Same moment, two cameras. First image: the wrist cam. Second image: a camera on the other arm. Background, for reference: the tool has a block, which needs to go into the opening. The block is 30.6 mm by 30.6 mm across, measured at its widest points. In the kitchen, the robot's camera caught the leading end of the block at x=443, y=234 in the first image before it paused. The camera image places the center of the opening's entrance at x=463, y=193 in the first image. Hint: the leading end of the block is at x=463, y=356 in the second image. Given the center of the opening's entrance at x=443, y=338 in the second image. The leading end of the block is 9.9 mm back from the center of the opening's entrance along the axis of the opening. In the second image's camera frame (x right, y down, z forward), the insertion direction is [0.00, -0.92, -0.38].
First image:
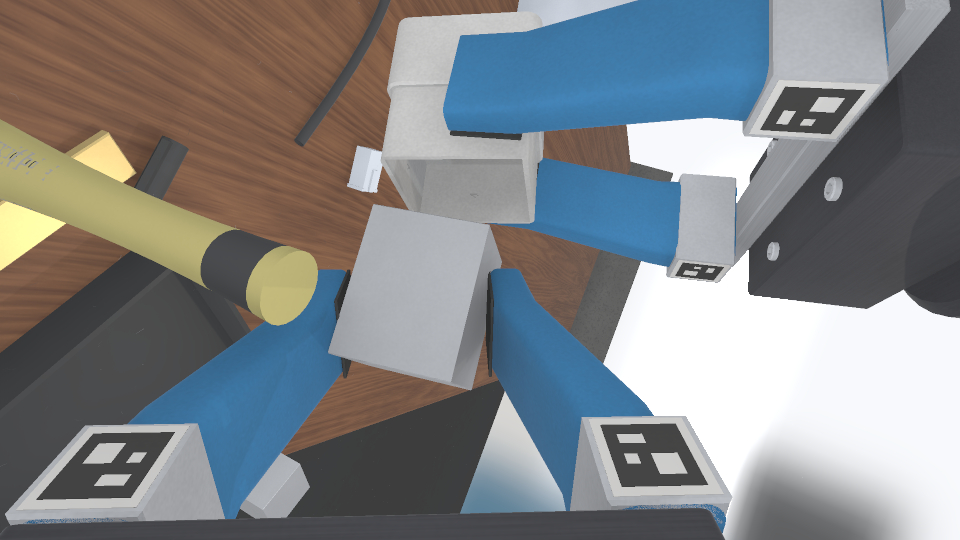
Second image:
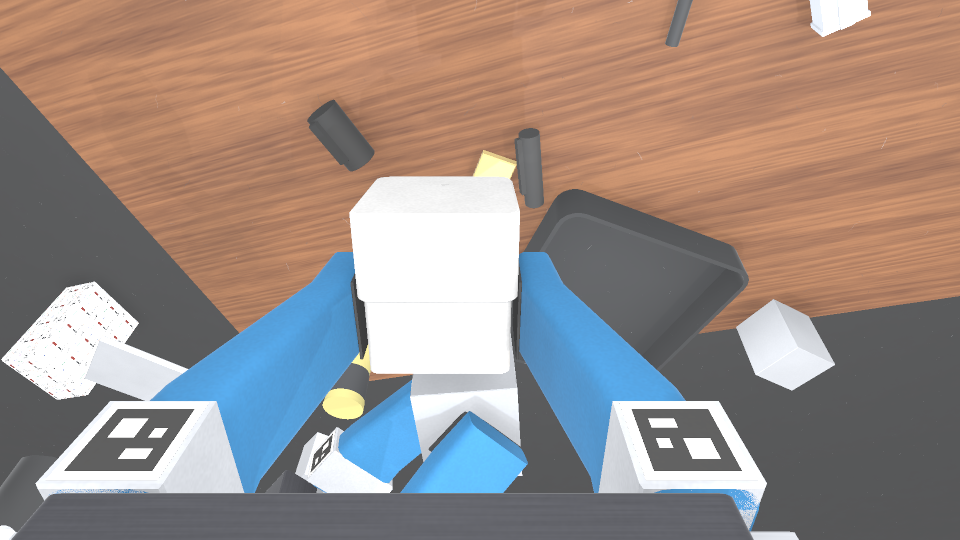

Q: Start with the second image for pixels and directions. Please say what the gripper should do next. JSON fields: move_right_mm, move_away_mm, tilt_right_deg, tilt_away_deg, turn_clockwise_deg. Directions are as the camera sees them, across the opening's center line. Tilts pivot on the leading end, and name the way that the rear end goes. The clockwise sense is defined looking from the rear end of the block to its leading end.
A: {"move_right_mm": -5.7, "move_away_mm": -5.5, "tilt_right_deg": -5, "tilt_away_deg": -9, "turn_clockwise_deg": -1}
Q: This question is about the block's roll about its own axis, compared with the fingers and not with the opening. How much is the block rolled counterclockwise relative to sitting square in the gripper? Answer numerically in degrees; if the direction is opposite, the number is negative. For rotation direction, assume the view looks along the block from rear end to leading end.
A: 10.4
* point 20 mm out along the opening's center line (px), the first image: x=456, y=262
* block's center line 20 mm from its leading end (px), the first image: x=424, y=303
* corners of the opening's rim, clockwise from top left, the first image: x=384, y=159, x=522, y=158, x=530, y=221, x=419, y=220
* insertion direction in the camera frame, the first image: [0.09, -0.94, 0.34]
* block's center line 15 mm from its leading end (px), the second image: x=467, y=391
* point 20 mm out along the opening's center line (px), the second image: x=445, y=395
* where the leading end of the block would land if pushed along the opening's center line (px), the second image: x=463, y=328
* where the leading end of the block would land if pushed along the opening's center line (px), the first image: x=446, y=202
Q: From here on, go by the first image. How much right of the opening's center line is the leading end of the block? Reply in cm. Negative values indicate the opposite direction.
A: -0.4
